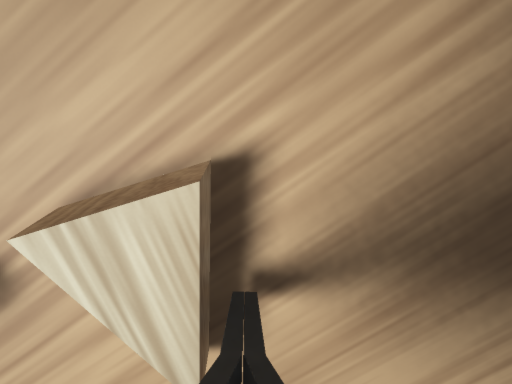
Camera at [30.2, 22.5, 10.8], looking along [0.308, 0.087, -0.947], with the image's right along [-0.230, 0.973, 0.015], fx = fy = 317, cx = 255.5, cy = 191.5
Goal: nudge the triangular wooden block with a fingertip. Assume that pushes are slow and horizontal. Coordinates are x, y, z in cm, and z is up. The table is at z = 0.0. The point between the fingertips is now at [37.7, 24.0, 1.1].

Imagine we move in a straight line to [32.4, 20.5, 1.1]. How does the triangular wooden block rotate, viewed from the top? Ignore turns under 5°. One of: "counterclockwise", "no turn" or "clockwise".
counterclockwise

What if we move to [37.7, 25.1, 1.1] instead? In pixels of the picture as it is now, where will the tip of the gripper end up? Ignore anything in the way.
[273, 311]
